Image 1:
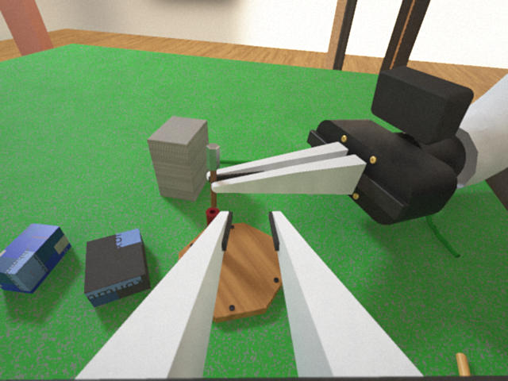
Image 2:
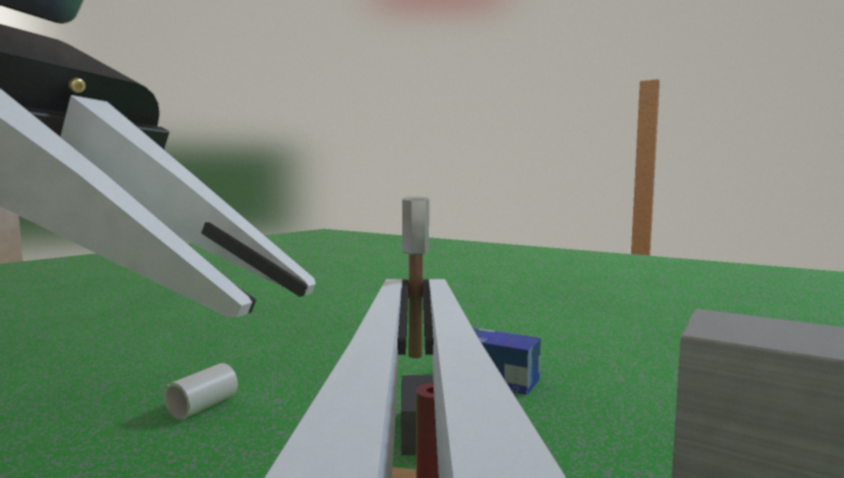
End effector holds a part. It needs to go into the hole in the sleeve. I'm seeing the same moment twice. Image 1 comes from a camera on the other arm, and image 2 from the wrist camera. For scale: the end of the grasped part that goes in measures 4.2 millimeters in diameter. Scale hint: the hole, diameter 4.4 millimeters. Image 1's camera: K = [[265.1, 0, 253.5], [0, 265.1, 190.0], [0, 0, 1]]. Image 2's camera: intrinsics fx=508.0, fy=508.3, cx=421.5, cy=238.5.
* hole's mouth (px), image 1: (212, 211)
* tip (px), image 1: (213, 205)
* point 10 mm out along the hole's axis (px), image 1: (211, 201)
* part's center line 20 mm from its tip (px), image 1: (213, 182)
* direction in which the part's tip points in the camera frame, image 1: [-0.08, 0.79, 0.61]
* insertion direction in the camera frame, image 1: [-0.04, 0.77, 0.63]
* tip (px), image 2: (415, 355)
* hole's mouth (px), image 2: (433, 390)
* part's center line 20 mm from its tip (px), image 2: (415, 290)
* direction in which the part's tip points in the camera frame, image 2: [-0.01, 0.99, 0.17]
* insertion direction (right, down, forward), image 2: [0.00, 0.99, 0.12]
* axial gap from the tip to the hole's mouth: 10.6 mm
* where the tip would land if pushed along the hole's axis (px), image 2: (415, 390)
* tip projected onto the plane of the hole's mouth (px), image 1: (214, 216)

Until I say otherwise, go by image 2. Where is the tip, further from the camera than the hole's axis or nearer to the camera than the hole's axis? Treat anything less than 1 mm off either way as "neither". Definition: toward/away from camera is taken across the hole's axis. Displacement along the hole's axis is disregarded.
neither

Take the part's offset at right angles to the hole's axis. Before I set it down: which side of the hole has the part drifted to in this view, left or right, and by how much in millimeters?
Left, 5.3 millimeters

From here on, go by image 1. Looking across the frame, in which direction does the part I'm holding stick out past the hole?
To the right.
